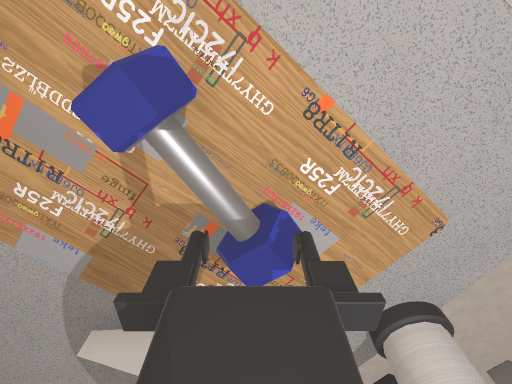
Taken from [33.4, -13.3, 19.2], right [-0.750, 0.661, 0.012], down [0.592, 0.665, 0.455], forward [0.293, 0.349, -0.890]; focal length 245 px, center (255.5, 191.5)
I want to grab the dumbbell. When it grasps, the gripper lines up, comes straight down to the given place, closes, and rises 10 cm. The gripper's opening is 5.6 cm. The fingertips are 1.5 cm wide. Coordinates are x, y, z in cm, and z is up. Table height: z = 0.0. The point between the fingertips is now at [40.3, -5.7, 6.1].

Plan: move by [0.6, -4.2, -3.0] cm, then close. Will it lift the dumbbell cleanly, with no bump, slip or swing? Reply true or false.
false

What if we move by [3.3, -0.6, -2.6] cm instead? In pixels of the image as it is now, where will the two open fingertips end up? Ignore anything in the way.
[179, 236] and [250, 236]

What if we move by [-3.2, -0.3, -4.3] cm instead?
[243, 179] and [315, 180]

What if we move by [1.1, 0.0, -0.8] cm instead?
[200, 240] and [279, 240]

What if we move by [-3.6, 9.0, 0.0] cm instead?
[330, 285] and [404, 285]
